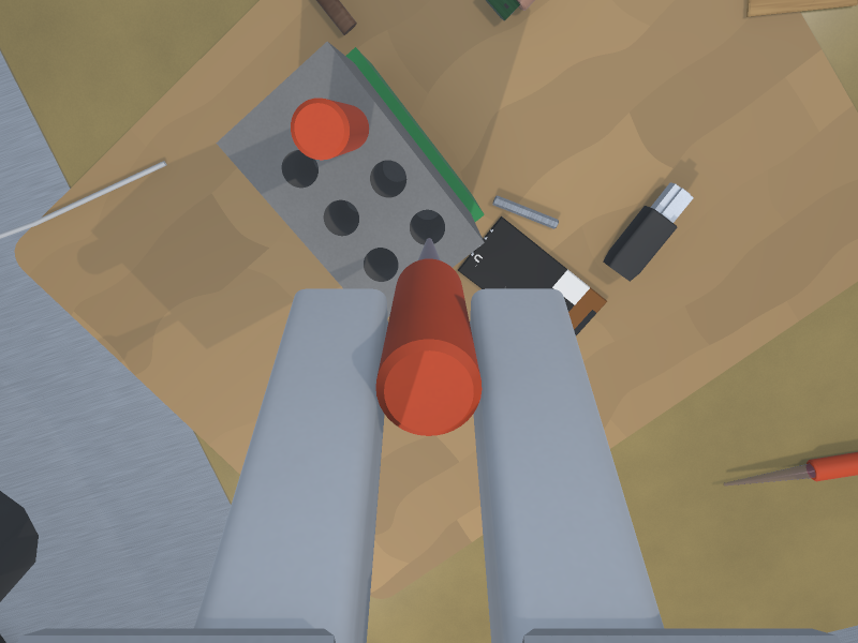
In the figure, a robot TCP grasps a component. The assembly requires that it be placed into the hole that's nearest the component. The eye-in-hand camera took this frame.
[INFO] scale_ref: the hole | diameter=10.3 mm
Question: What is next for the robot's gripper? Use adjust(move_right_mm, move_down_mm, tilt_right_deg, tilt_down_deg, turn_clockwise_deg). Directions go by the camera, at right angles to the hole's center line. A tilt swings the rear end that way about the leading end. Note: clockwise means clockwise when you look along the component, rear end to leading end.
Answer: adjust(-0.5, -0.6, 0, 0, 0)
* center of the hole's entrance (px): [427, 227]
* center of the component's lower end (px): [429, 241]
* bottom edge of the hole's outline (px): [427, 245]
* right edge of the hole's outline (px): [445, 227]
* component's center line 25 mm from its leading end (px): [429, 262]
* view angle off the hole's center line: 9 degrees

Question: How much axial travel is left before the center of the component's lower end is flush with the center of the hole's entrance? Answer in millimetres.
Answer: Hard to tell when looking along the axis: roughly 14 to 33 mm. A side view would help.
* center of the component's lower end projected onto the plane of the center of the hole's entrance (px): [429, 229]
